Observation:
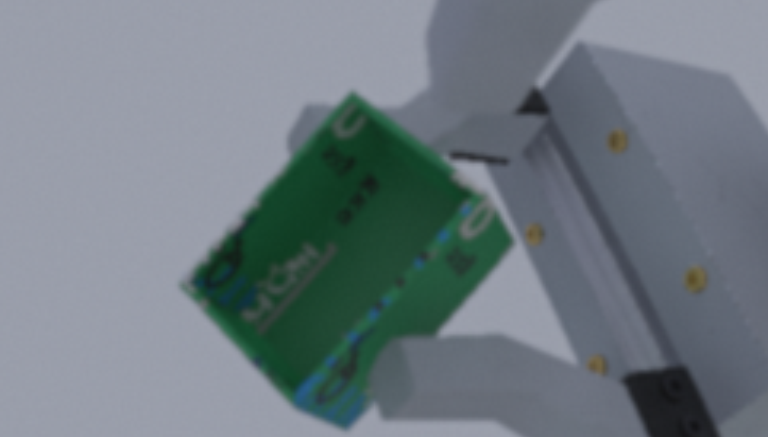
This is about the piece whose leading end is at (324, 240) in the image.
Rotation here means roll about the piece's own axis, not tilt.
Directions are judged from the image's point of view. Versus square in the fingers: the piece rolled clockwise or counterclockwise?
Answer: counterclockwise

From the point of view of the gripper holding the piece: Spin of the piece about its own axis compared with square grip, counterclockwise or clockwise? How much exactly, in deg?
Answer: clockwise, 24°

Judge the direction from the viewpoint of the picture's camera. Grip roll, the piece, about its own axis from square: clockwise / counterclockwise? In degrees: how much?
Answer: counterclockwise, 24°
